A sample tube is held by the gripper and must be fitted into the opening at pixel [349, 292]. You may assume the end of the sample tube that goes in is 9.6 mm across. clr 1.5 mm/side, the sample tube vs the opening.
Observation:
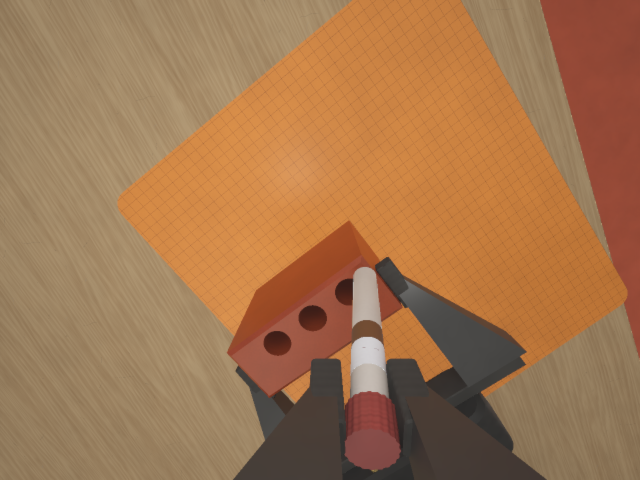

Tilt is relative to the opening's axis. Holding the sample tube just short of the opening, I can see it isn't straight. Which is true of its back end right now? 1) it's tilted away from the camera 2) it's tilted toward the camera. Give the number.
1

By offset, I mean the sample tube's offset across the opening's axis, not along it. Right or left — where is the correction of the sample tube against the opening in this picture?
Left

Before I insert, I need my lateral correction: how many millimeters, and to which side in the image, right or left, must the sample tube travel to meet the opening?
7.9 mm, left

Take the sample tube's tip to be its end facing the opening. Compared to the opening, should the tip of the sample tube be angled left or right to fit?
Left.

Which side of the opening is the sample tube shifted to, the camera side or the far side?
The camera side, 5.7 mm.
